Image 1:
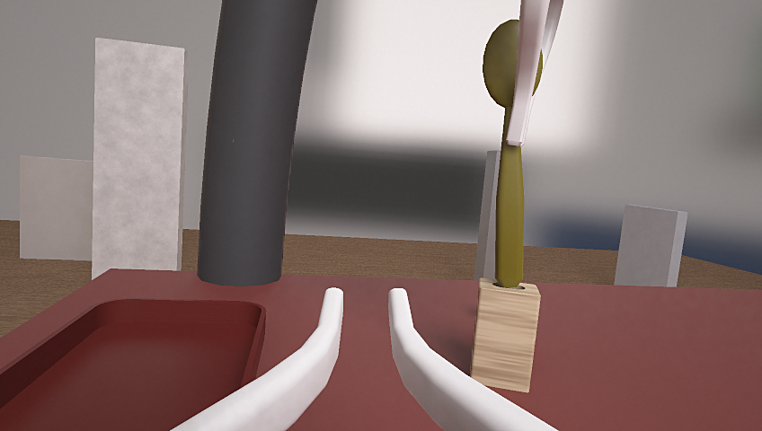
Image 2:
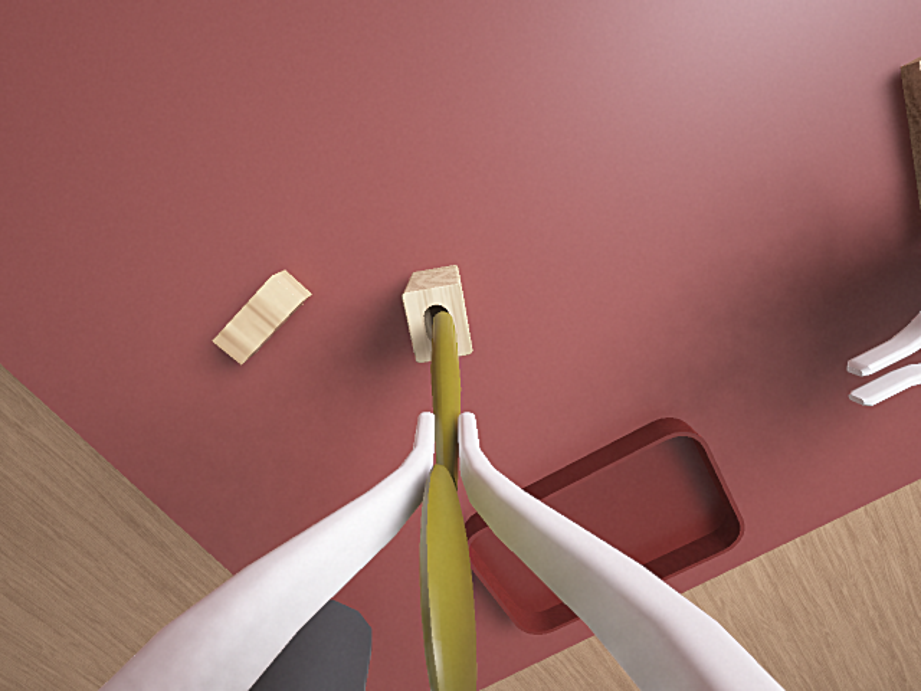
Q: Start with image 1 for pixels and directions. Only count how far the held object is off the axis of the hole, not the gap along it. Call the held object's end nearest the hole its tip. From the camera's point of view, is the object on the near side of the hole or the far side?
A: The near side.
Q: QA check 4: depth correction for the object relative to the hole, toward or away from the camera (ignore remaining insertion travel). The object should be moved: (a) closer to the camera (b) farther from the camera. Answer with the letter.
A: b
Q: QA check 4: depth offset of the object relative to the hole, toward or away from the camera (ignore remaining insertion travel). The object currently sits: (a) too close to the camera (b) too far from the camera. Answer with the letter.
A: a
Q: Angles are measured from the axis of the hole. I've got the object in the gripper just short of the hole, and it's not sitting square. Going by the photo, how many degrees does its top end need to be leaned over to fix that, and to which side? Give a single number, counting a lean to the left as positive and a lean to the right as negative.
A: -5°
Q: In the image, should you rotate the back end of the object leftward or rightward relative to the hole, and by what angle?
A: Rightward, 5°
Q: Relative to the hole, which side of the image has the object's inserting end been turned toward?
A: Right
